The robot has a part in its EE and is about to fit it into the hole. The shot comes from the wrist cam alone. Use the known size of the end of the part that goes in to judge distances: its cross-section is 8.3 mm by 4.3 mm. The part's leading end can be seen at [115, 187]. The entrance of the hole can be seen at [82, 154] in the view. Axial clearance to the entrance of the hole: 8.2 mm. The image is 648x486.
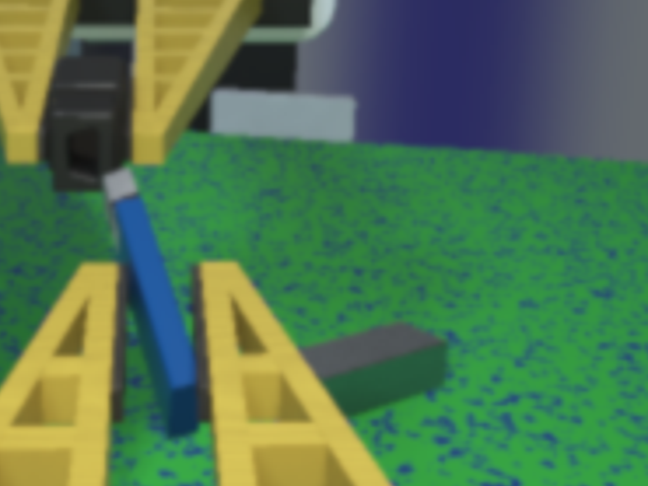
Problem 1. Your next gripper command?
Swing the part's back end 17° to the left and 21° nearer to the camera, pivoting on its tip. Move the part 5.7 mm to the left and 1.1 mm nearer to the camera. Then guide it straight in.
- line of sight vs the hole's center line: 24°
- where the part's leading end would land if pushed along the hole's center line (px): [117, 164]
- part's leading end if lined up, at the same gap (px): [79, 176]
